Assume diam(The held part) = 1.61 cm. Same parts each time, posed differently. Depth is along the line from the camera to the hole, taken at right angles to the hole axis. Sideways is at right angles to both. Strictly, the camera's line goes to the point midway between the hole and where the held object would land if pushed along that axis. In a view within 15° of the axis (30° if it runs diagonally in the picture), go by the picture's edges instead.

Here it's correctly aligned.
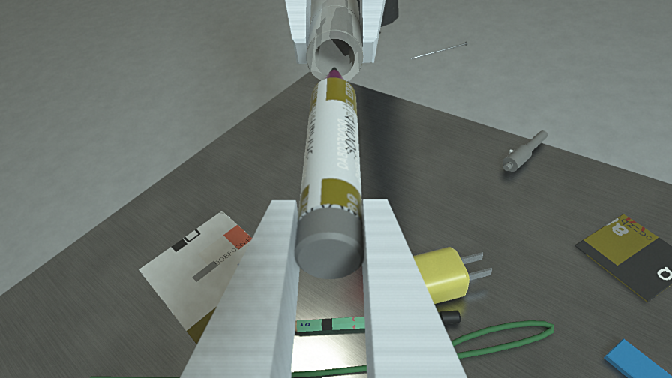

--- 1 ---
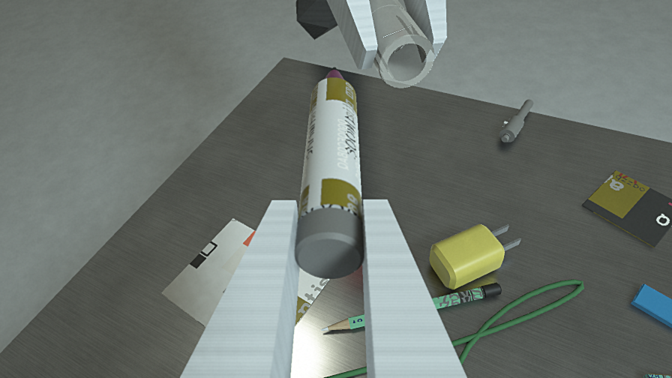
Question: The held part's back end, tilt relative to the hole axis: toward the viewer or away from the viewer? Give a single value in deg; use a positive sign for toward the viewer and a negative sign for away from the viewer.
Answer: 9

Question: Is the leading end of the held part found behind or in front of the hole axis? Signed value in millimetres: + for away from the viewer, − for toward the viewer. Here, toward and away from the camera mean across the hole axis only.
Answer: -15

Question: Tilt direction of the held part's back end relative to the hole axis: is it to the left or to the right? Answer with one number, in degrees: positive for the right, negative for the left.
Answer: -8
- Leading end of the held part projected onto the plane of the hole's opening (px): (334, 68)

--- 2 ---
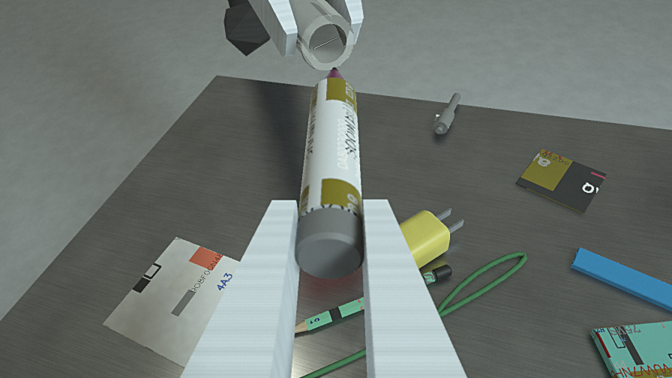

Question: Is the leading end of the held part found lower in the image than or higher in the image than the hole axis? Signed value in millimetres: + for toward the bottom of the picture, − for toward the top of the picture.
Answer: 4

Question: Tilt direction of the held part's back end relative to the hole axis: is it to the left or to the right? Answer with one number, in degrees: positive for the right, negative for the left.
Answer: -20
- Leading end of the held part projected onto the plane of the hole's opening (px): (322, 54)

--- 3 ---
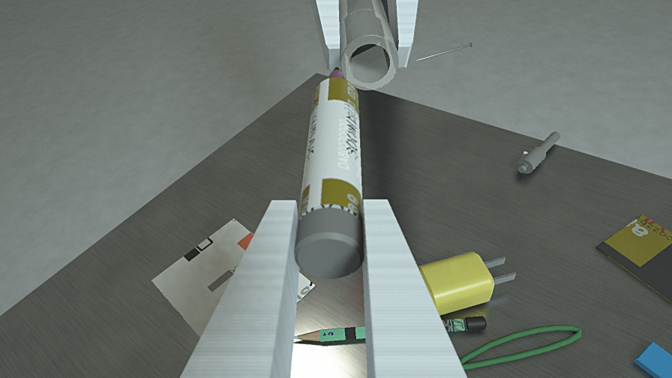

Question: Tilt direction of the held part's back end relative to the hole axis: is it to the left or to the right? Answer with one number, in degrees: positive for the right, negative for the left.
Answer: -2
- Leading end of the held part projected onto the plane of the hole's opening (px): (336, 65)

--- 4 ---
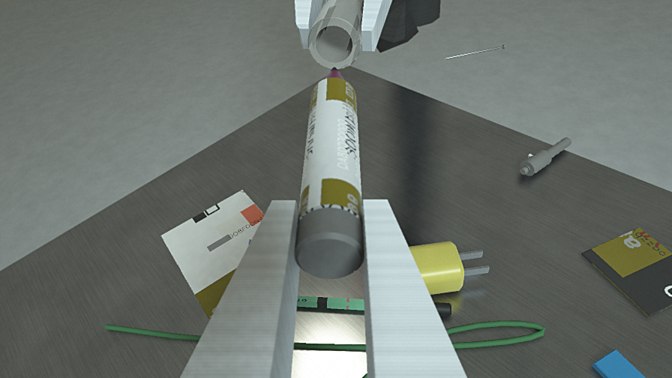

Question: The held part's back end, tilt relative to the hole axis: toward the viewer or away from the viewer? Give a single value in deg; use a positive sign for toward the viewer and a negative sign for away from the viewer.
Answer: 3

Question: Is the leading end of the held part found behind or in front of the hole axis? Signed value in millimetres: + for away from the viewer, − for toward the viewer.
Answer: -2

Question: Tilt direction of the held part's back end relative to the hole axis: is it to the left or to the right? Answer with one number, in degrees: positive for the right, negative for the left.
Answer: 7
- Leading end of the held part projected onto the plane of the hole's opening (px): (342, 44)

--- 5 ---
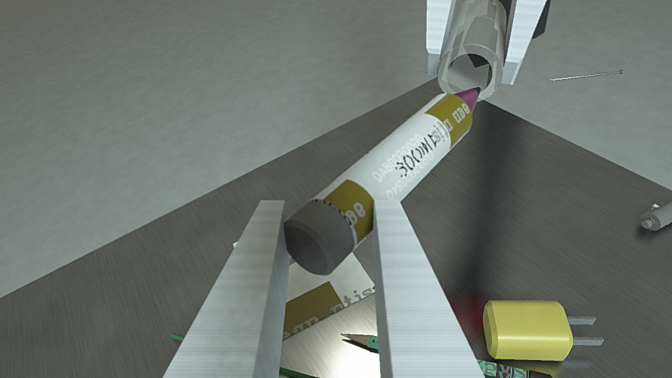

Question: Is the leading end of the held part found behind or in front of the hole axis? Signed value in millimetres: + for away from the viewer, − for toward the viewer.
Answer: 2

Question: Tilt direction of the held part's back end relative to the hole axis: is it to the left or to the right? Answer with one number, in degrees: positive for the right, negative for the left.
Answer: -20
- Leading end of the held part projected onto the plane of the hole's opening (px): (479, 81)

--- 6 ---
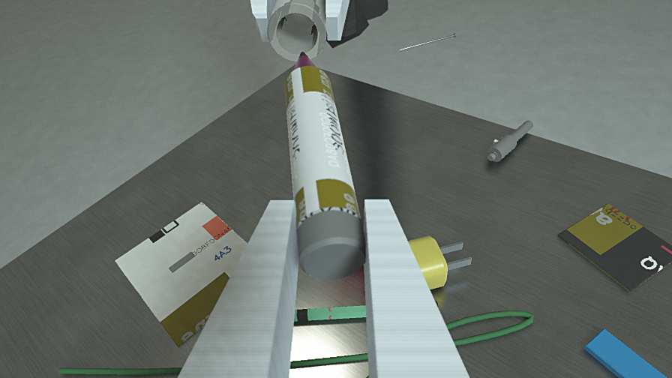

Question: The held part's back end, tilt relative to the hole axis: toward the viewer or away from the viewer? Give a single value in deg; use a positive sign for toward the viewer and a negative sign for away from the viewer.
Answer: -3

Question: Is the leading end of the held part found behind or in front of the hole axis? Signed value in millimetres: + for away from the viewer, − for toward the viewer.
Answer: 3

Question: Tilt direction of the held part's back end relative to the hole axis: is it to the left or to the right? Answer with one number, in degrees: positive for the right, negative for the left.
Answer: 9
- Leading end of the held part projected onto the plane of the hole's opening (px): (304, 42)

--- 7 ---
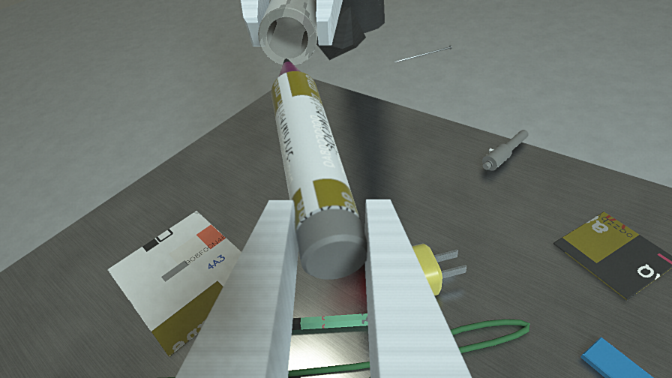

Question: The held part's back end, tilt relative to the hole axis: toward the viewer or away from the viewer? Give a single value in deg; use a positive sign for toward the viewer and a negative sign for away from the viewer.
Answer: -1

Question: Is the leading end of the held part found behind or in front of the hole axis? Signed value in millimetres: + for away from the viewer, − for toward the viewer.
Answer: 4

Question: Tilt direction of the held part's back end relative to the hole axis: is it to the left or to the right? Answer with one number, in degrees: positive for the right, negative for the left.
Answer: 13
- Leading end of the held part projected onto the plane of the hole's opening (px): (289, 49)
